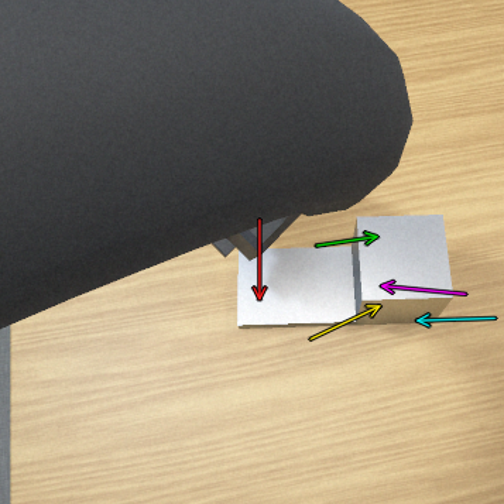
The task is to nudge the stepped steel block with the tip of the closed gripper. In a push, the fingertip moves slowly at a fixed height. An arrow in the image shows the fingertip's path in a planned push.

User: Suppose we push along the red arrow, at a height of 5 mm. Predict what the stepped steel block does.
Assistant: It slides, and turns counterclockwise by about 25° (seen from above).
